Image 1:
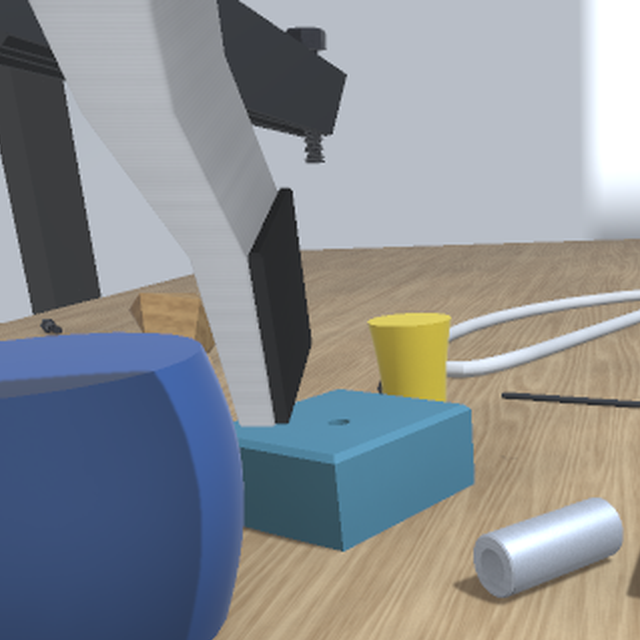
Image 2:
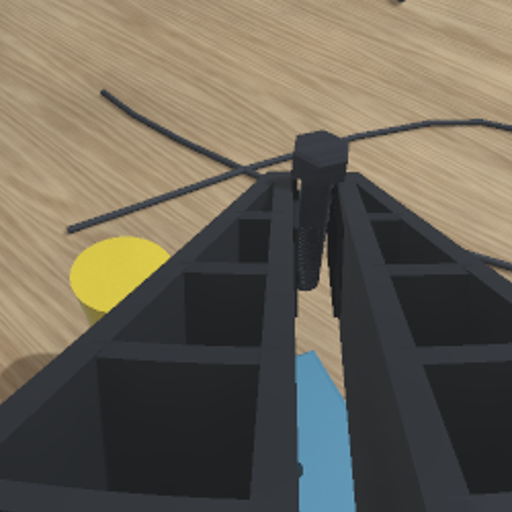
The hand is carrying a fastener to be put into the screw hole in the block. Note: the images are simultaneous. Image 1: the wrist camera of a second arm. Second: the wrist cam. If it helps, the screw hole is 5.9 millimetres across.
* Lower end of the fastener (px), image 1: (314, 162)
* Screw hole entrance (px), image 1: (338, 422)
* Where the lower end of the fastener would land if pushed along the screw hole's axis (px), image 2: (292, 469)
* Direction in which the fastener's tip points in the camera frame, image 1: [0.01, 0.93, 0.36]
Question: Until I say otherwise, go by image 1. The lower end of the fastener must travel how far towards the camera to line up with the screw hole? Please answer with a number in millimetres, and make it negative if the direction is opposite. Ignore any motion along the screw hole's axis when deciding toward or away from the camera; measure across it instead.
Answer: -0.5
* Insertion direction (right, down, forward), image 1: [0.04, 0.95, 0.32]
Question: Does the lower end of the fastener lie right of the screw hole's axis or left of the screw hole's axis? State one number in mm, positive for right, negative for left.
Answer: +0.4
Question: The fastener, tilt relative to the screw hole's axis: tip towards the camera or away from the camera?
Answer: Away
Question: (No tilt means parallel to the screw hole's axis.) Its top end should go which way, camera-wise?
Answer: Away from the camera.
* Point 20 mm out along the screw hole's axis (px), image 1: (331, 344)
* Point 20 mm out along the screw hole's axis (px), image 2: (292, 422)
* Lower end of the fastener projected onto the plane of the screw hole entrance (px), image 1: (340, 422)
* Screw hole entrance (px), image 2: (290, 470)
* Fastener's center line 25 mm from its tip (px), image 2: (319, 163)
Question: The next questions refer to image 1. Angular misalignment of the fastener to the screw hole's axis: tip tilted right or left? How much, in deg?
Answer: Left, 1.7°
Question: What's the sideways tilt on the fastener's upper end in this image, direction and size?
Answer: Right, 1.7°
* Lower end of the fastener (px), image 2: (303, 281)
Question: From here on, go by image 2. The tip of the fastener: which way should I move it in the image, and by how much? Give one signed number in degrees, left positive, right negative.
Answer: -3.0°
